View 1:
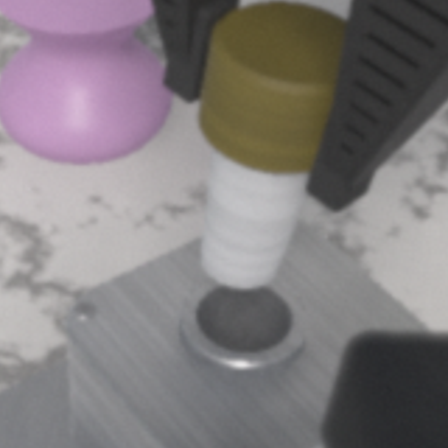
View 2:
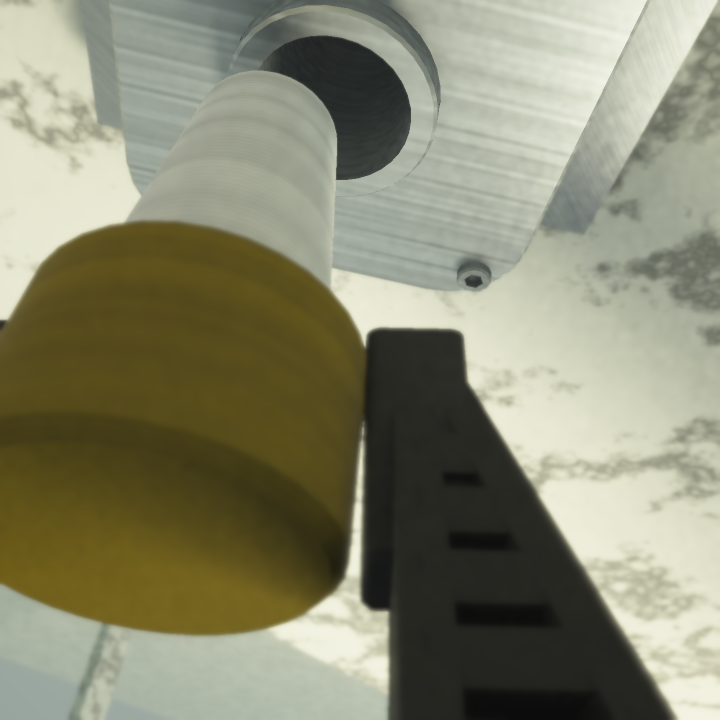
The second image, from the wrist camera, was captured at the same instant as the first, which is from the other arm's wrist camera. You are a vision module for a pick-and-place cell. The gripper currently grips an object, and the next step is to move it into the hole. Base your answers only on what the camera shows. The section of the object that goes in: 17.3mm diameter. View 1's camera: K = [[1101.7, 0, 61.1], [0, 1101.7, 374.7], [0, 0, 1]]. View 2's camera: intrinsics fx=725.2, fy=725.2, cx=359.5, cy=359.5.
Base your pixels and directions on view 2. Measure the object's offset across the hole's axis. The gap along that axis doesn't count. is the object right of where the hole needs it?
no
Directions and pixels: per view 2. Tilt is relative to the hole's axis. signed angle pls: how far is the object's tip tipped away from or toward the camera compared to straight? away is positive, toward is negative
+5°
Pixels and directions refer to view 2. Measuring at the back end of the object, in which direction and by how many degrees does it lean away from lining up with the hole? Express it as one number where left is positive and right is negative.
-2°
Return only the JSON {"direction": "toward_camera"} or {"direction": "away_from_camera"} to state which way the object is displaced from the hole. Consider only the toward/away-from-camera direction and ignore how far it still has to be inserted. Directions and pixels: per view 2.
{"direction": "toward_camera"}
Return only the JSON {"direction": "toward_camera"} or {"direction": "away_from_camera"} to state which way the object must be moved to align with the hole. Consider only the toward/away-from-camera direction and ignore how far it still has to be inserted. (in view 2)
{"direction": "away_from_camera"}
